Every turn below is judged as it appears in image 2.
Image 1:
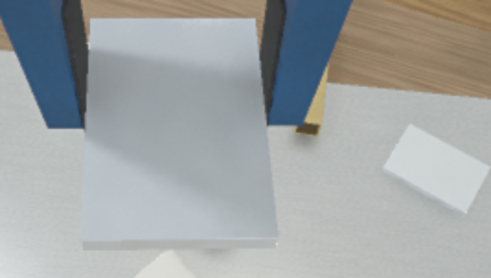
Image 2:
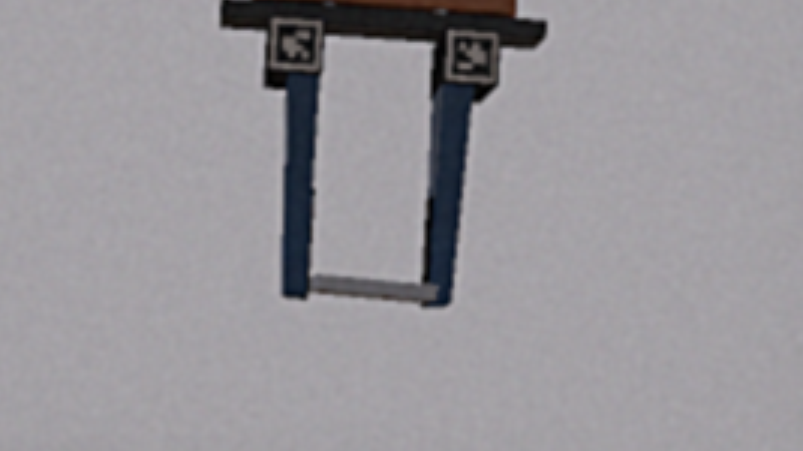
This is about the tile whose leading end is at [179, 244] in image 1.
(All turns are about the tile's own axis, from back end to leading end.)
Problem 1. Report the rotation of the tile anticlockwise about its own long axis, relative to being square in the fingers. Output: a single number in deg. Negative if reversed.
-1.8
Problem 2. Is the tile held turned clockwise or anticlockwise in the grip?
clockwise
